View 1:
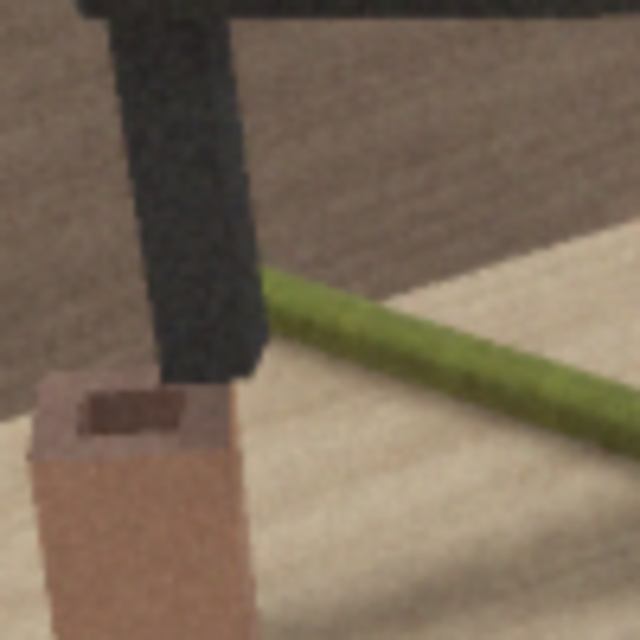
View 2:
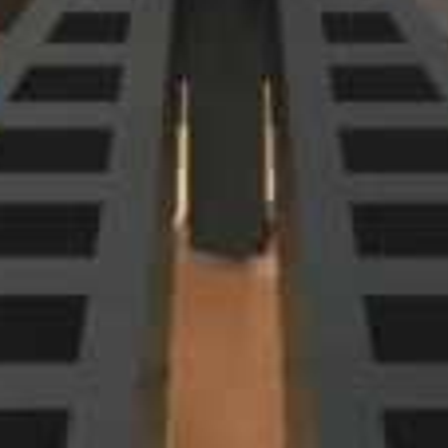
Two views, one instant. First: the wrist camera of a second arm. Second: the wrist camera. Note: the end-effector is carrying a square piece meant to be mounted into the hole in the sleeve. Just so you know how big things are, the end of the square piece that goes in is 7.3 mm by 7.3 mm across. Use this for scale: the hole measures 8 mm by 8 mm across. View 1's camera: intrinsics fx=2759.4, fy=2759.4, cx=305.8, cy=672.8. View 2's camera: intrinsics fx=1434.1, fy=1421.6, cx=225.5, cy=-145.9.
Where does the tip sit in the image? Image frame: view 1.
(216, 361)
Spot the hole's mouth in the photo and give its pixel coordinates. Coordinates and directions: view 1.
(132, 410)
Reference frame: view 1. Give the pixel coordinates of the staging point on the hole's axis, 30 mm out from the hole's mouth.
(87, 50)
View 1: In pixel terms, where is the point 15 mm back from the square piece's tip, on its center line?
(191, 186)
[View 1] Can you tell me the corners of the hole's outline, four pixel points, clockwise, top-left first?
(86, 391), (183, 384), (179, 429), (79, 436)
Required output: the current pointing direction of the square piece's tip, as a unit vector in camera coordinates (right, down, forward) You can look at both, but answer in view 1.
[0.11, 0.83, 0.54]
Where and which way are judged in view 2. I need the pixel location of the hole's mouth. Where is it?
(240, 232)
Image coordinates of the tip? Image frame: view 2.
(228, 240)
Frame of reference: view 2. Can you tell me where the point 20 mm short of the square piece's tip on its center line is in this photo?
(226, 93)
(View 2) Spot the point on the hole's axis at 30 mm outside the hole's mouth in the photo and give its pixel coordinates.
(240, 21)
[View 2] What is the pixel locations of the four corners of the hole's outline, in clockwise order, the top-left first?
(217, 210), (277, 218), (265, 255), (202, 246)
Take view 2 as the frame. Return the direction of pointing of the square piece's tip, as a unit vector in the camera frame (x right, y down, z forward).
[0.01, 0.95, 0.32]
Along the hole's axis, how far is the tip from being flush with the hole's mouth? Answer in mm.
3.8 mm
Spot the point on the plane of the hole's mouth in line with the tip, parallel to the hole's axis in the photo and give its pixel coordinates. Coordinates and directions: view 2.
(228, 266)
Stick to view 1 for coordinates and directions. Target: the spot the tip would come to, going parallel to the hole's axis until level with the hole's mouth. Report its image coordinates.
(220, 403)
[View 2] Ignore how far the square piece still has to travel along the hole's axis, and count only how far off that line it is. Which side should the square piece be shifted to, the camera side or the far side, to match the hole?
The far side, 7.0 mm.
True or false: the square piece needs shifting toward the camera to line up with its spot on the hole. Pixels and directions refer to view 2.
False
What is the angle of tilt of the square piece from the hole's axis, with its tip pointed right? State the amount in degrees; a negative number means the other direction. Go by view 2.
0
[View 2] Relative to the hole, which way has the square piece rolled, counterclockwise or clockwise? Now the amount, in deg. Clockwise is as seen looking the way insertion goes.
11° clockwise
